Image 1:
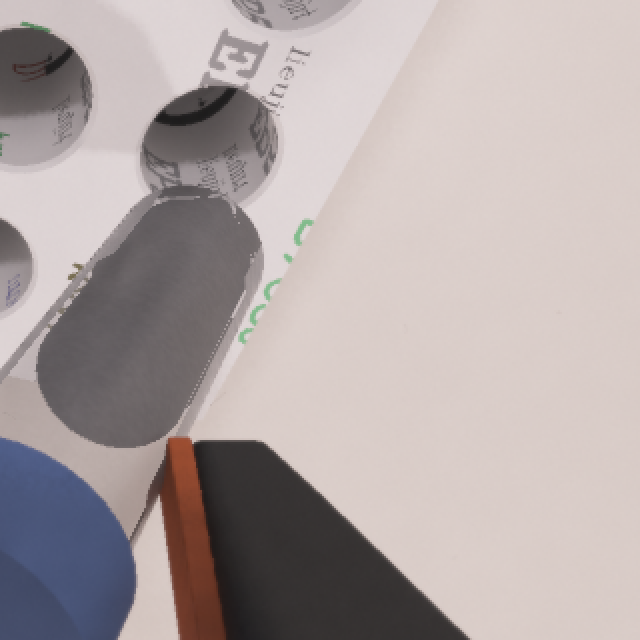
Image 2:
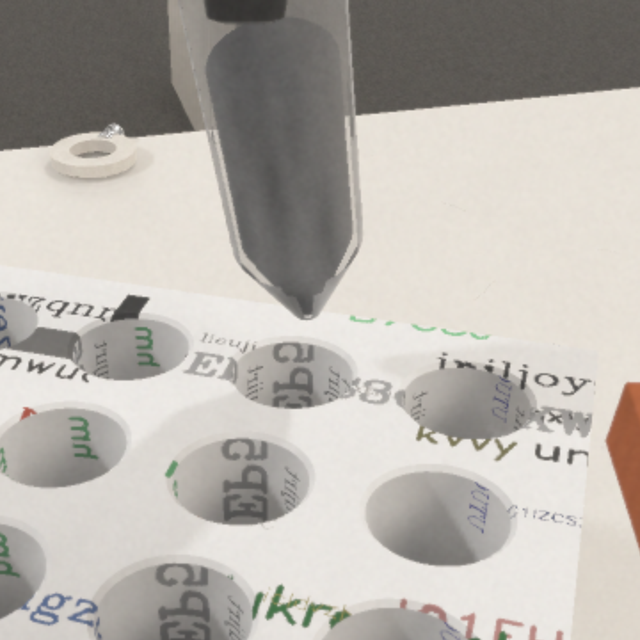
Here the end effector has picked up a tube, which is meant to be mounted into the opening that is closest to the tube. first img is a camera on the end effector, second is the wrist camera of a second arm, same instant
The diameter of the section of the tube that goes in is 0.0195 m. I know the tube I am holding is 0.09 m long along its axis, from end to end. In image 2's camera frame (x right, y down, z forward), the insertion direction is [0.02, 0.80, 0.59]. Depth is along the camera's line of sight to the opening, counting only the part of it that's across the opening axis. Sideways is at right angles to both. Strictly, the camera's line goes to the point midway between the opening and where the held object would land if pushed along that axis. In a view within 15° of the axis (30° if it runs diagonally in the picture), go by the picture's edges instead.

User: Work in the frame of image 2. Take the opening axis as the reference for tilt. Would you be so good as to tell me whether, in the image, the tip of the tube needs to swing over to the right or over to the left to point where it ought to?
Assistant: It needs to swing 6.0° over to the left.
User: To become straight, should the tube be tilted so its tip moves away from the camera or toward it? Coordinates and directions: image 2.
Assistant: It should be tilted so its tip moves toward the camera.
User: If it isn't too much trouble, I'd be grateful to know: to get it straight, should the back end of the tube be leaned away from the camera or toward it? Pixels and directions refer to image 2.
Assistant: Away
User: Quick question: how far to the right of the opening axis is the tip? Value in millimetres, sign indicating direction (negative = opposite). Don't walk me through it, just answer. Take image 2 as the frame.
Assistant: 2.2
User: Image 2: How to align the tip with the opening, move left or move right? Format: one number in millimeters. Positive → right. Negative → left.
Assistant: -2.2
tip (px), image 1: (218, 210)
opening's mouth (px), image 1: (209, 155)
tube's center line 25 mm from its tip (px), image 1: (171, 283)
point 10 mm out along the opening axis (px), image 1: (218, 188)
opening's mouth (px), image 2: (292, 370)
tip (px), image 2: (307, 308)
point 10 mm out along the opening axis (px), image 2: (293, 319)
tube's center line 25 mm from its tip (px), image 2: (291, 200)
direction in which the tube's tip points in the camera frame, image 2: [0.14, 0.52, 0.84]
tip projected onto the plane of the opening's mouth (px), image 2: (305, 370)
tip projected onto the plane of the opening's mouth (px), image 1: (207, 169)
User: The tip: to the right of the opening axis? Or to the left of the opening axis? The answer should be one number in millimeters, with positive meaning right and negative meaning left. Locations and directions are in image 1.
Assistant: -0.8
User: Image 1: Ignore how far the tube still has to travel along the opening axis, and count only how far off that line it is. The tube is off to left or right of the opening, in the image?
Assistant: Left
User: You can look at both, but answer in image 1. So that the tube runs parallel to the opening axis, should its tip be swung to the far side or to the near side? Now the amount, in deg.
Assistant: 15.0 degrees to the near side
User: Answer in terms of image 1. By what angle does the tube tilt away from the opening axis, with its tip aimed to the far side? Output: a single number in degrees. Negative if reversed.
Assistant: 15.0
